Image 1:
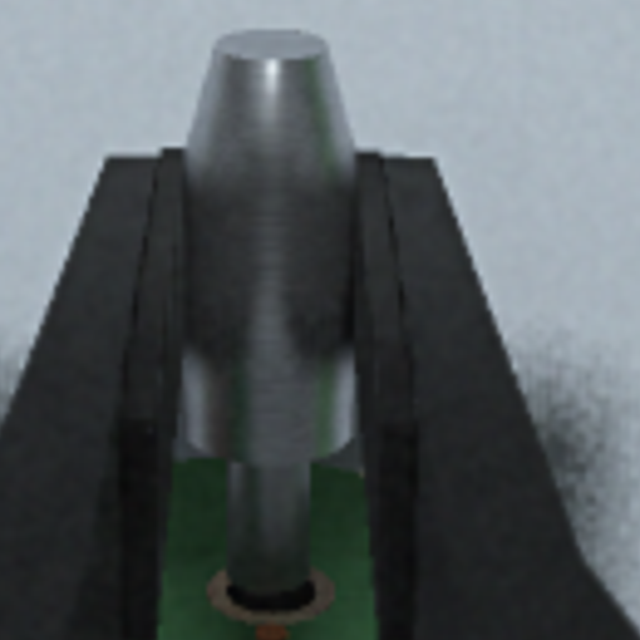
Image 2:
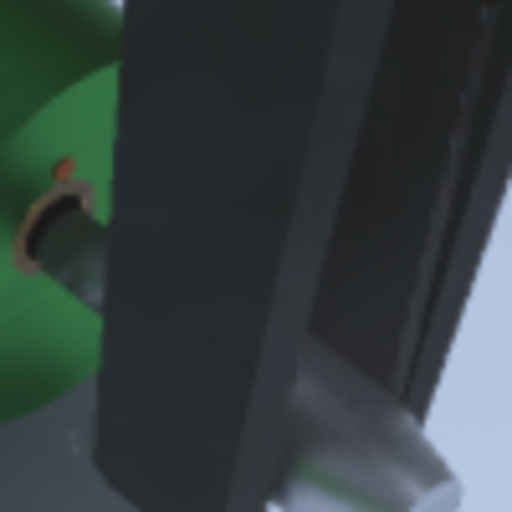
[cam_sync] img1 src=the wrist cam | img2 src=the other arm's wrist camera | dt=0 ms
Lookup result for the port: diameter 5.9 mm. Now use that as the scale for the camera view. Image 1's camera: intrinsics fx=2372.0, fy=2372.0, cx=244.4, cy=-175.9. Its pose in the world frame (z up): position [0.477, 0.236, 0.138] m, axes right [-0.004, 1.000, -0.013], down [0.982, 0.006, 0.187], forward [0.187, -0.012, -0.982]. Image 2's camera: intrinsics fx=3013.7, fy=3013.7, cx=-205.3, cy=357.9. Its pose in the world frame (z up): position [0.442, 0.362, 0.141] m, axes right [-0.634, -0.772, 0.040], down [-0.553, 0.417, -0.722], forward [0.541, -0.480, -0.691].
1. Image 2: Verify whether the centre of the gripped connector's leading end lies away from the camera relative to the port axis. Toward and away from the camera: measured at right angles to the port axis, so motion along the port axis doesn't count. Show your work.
Image 2: tip at [56, 235], port at [53, 227]
Image 1: tip at [267, 583], port at [271, 591]
Let g be the gap along the axis, d the offset away from image 2's camera, and s the offset downward in image 2
s ≈ 0.3 mm
In image 2 it looks 0.5 mm out along the axis: 0.86 g + 0.51 d = 0.5
In image 1 it looks -0.2 mm across the axis (right is positive): -0.65 d + 0.76 s = -0.2
Solving: g = 0.2 mm, d = 0.7 mm
Answer: Yes

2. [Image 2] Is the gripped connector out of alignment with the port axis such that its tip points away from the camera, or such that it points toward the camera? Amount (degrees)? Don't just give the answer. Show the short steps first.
If it were straight, the gripped connector would be seen about 60° from end-on
It's seen about 60° from end-on
Its tail end leans 60 - 60 = 0°
Answer: 0 degrees

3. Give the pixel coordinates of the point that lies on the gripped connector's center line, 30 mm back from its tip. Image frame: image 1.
[270, 147]

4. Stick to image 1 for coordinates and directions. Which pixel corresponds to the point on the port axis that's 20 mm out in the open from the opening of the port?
[273, 303]

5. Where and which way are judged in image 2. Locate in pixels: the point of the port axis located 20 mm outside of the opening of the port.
[246, 377]

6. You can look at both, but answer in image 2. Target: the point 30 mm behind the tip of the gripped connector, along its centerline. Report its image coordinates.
[353, 466]

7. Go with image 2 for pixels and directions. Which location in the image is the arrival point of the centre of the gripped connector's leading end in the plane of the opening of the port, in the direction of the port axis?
[55, 234]

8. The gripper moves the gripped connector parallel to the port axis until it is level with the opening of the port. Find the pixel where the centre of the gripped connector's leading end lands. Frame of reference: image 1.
[267, 585]

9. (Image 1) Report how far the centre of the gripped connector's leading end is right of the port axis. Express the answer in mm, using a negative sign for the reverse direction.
-0.2
